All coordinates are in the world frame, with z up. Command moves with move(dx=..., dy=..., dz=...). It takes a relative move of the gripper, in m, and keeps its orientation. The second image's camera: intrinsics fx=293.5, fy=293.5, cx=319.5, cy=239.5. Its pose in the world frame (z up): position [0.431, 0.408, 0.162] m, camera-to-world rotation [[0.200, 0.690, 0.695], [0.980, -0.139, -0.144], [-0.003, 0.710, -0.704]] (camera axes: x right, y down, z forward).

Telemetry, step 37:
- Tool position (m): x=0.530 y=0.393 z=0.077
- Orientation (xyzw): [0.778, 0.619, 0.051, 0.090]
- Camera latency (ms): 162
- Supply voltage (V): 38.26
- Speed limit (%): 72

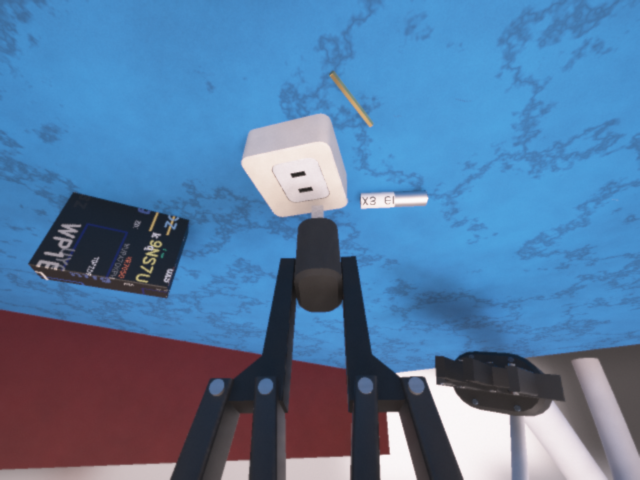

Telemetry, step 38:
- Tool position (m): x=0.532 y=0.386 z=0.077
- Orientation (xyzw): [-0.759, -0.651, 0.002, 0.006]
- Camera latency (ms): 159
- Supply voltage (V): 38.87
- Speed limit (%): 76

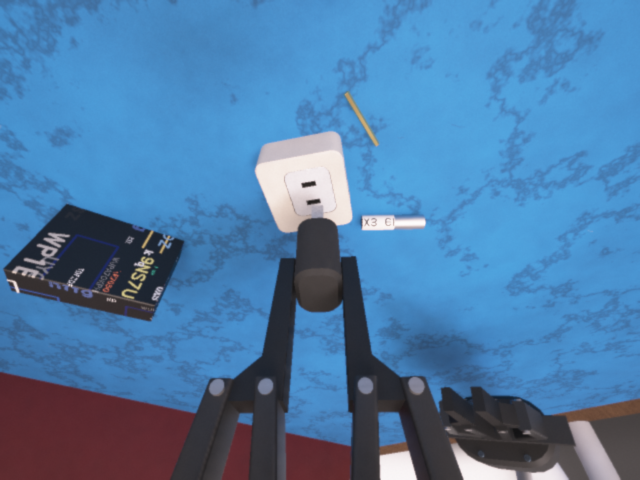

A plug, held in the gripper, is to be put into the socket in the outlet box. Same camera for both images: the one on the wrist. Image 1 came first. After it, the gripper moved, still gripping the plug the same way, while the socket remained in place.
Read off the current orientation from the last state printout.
[-0.759, -0.651, 0.002, 0.006]
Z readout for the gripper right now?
0.077
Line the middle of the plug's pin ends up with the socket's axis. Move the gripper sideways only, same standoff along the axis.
move(dx=-0.005, dy=-0.003, dz=0.000)
